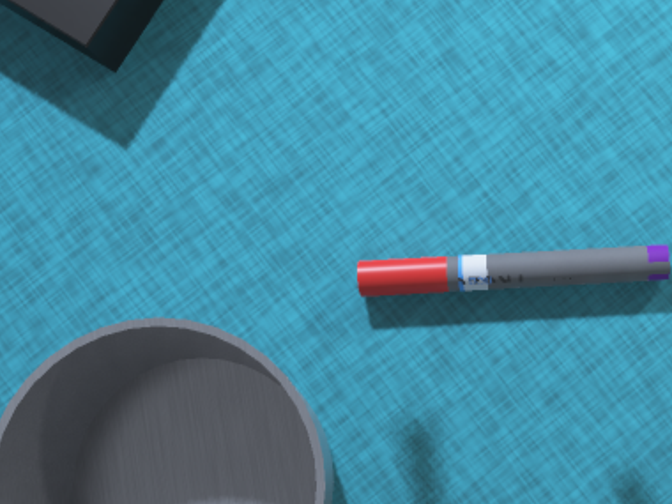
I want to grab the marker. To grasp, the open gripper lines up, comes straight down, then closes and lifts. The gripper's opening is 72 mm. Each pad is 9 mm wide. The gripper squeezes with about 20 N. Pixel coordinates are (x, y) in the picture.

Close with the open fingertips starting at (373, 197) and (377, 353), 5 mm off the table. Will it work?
Yes
